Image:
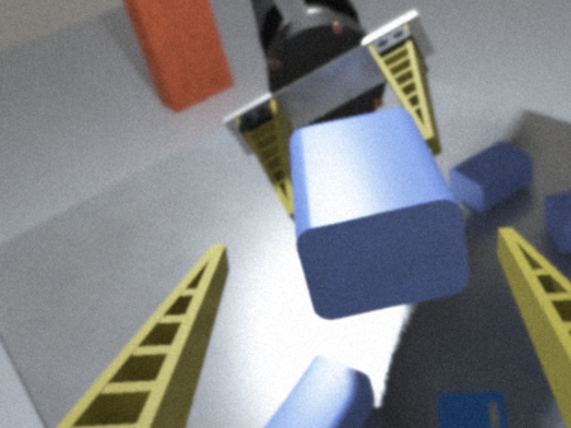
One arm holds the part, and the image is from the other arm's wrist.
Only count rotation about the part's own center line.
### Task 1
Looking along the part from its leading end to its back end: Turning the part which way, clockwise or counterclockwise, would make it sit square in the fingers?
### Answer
Counterclockwise
